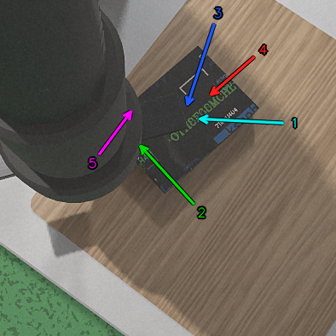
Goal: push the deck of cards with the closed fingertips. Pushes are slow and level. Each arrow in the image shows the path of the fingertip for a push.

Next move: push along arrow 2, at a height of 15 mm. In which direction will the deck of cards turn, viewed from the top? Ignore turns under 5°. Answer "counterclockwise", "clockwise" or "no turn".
clockwise
